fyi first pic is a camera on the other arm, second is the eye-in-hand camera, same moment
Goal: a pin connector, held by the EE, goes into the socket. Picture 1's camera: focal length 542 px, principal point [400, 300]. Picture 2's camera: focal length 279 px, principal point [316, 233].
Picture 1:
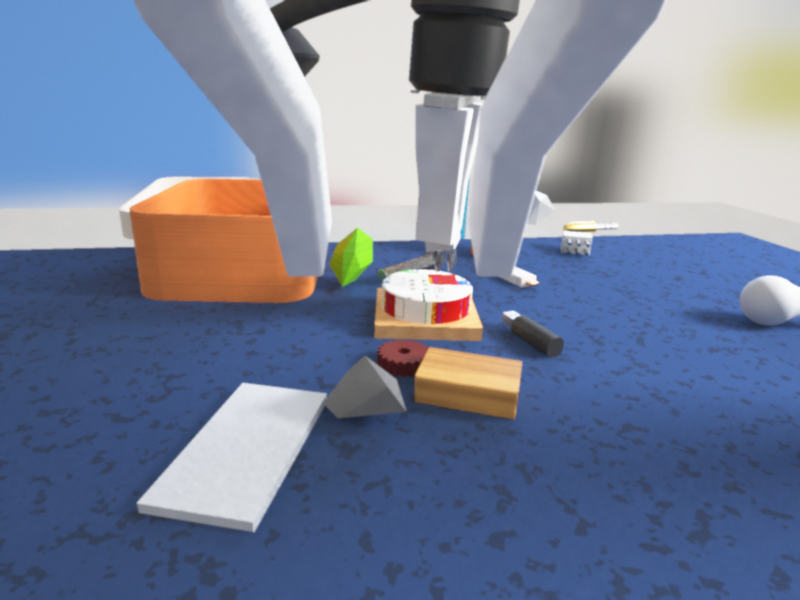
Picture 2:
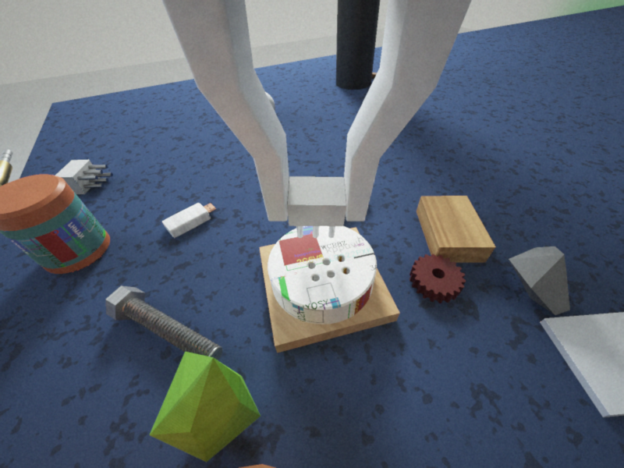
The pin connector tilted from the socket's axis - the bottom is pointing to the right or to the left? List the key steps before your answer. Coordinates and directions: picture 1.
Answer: Bottom at [446, 266]
10 mm back along its center line: [444, 251]
If it were straight, that would be at [447, 251]
The difference has a component of 2.9 px to the left
At about 1.62 px/mm, that's 2.9 / 1.62 = 1.8 mm
Its rear end leans asin(1.8 / 10) = 10° that way, so its bottom points to the right
=> right

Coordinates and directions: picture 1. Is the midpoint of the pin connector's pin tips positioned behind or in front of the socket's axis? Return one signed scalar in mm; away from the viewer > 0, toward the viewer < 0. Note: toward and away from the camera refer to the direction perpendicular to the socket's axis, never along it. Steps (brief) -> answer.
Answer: Picture 1: bottom at [446, 266], socket at [417, 284]
Picture 2: bottom at [315, 229], socket at [328, 267]
Let g be the gap along the axis, d the offset away from picture 1's camera, and s the offset to the right in picture 1
s ≈ 17.2 mm
In picture 1 it looks 12.1 mm out along the axis: 0.94 g + 0.34 d - 0.01 s = 12.1
In picture 2 it looks -7.0 mm across the axis (right is positive): -0.98 d - 0.2 s = -7.0
Solving: g = 11.7 mm, d = 3.6 mm
=> 3.6

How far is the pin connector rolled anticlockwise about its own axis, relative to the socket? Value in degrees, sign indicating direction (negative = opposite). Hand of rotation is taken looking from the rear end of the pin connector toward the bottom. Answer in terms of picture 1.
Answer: -15

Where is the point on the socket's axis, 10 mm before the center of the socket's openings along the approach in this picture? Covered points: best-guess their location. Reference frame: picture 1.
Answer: [418, 269]

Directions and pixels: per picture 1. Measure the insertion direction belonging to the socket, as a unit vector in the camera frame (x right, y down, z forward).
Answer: [-0.04, 0.93, 0.36]

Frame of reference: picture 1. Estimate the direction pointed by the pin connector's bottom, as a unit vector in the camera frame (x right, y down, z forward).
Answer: [0.14, 0.92, 0.36]

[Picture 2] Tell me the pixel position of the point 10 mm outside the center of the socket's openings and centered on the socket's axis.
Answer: [328, 255]

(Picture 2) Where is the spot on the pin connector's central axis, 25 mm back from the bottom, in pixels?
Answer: [316, 197]

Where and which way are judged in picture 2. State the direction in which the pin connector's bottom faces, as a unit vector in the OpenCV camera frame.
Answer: [-0.02, 0.56, 0.83]

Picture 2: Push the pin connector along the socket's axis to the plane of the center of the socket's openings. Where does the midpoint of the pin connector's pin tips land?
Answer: [316, 244]

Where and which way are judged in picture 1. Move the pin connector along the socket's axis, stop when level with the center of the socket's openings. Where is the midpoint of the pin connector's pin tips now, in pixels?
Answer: [445, 284]

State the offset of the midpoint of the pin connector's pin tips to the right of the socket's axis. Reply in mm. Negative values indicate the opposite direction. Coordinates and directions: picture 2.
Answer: -6.4

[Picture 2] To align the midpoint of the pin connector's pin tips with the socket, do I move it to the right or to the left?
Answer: right
